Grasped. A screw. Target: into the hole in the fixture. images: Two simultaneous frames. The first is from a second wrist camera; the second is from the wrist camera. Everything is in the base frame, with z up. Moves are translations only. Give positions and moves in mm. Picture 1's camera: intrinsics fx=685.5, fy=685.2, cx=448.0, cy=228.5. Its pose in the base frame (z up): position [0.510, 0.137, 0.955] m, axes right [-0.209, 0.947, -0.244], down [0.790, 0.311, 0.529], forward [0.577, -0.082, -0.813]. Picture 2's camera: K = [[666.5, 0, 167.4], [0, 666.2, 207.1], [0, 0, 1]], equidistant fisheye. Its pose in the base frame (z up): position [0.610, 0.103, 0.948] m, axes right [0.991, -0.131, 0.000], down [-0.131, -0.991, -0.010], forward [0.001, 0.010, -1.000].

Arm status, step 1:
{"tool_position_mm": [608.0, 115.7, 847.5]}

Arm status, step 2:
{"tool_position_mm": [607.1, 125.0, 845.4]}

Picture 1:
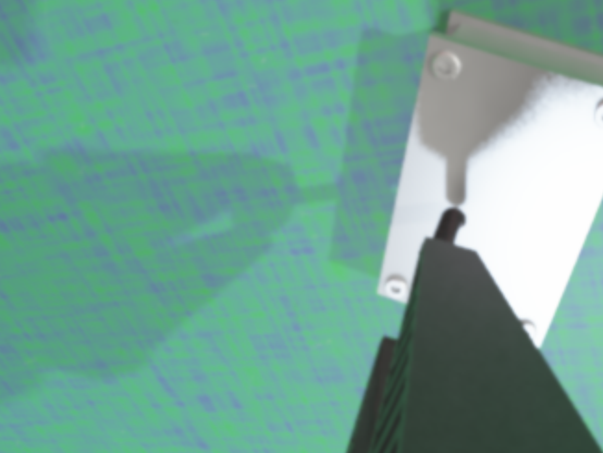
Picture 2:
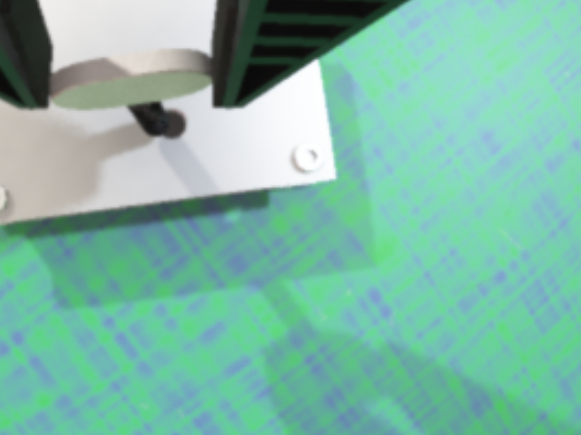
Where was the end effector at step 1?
[608.0, 115.7, 847.5]
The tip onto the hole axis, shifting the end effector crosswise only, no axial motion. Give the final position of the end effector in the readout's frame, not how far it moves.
[610.5, 125.2, 845.4]
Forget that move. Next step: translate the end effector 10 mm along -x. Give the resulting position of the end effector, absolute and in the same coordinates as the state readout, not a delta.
[597.1, 125.0, 845.4]
